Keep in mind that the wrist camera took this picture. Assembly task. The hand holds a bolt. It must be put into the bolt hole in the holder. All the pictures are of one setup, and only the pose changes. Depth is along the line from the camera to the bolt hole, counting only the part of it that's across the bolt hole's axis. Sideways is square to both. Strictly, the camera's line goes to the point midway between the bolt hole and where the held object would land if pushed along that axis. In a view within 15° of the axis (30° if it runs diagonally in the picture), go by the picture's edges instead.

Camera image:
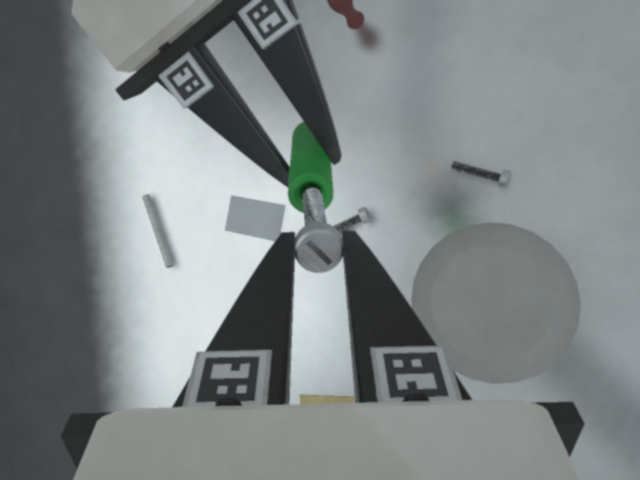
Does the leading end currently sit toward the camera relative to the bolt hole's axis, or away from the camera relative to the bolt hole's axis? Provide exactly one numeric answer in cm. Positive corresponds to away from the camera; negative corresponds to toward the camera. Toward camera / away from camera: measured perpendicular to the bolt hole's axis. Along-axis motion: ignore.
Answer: -0.19
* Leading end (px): (312, 197)
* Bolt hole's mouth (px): (310, 194)
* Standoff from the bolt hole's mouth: 0.53 cm

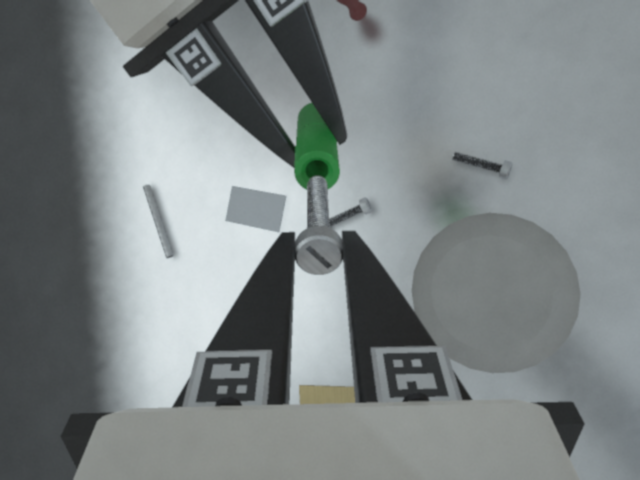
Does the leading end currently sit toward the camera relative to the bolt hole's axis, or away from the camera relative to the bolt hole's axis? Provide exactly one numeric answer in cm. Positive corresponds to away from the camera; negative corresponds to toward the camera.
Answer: 0.00
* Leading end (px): (317, 184)
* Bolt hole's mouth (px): (317, 172)
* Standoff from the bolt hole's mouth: 1.07 cm

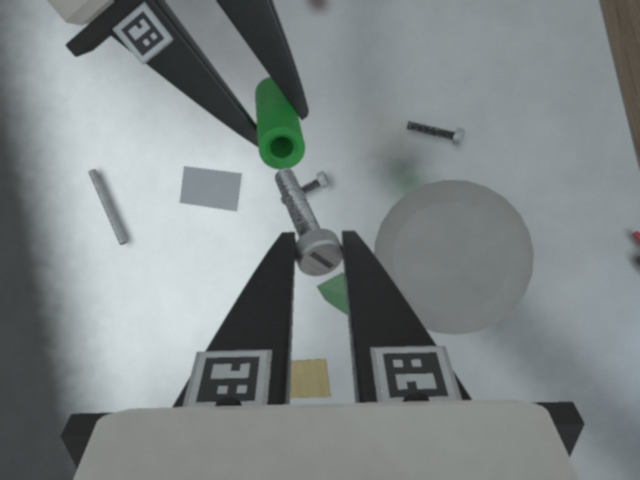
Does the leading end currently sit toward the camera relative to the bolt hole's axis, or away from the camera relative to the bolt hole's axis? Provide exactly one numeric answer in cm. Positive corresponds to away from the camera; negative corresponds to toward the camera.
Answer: 0.38
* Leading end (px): (284, 176)
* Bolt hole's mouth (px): (282, 149)
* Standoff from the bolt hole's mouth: 1.46 cm

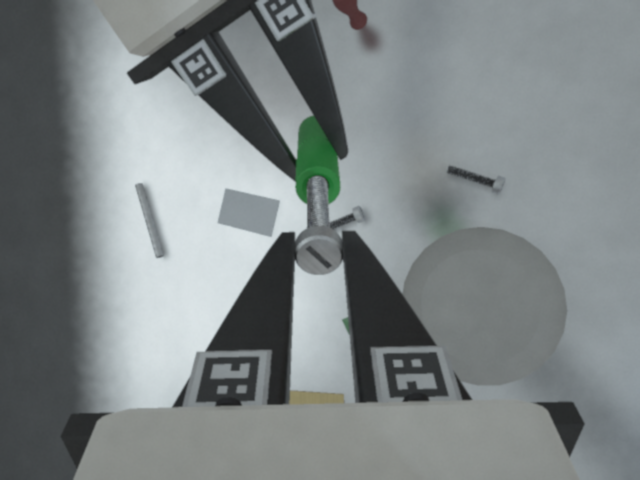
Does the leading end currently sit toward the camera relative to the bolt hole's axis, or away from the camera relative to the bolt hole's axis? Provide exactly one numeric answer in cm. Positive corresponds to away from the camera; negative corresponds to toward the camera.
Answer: -0.59
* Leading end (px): (317, 184)
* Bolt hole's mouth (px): (318, 187)
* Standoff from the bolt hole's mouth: 0.86 cm

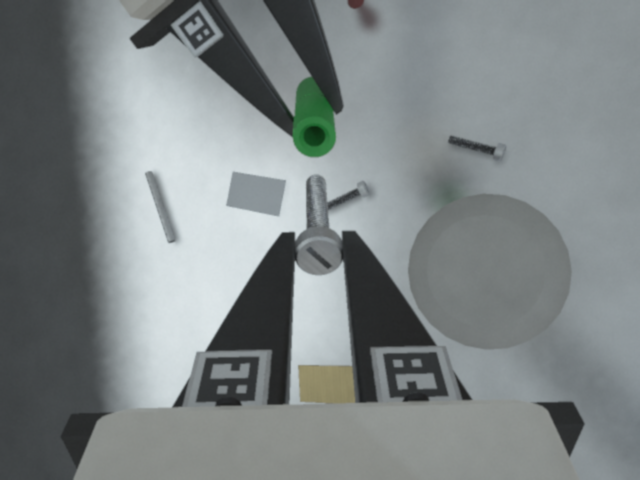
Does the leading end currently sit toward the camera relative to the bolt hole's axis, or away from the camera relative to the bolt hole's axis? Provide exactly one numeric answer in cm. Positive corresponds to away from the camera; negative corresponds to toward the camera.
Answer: 0.66
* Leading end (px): (315, 183)
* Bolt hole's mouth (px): (314, 137)
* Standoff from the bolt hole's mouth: 2.88 cm

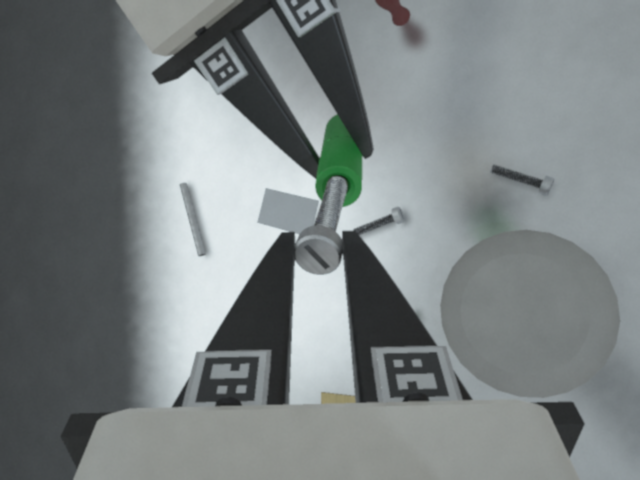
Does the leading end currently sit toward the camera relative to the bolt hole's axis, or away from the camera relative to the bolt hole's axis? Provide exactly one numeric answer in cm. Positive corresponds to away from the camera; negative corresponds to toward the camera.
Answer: -0.28
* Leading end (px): (337, 185)
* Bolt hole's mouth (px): (338, 187)
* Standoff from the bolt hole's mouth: 0.33 cm

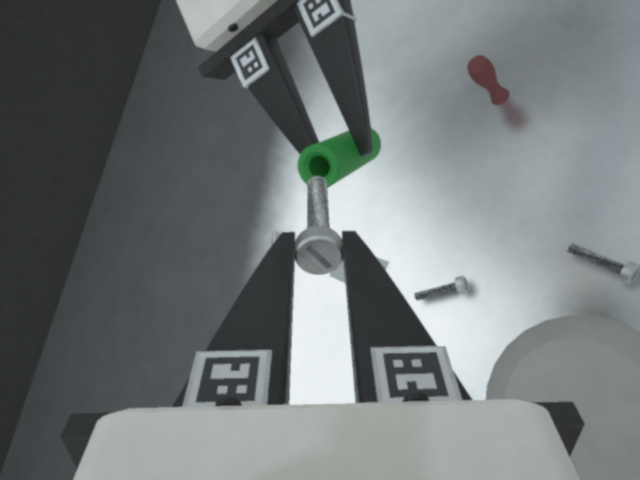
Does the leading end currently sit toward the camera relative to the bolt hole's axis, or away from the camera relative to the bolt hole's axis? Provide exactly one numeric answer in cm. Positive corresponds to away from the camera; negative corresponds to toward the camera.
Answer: -0.27
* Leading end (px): (317, 184)
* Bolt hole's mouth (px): (317, 167)
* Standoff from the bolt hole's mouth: 1.23 cm

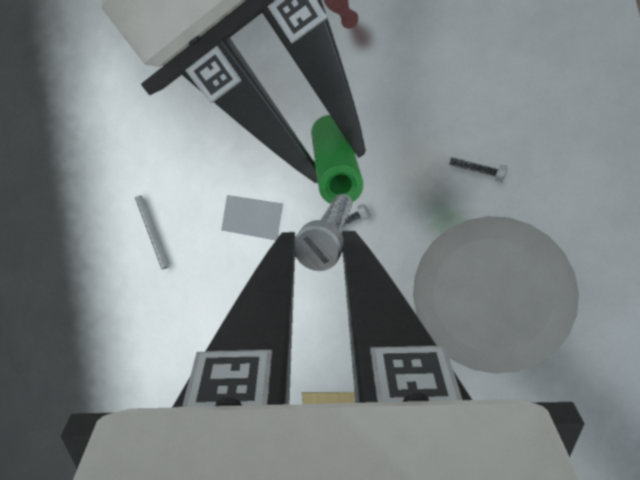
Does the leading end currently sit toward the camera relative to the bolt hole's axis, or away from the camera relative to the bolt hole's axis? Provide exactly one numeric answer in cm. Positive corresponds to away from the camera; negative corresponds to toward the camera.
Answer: 0.17
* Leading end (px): (342, 203)
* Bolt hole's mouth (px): (341, 186)
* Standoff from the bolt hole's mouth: 1.08 cm
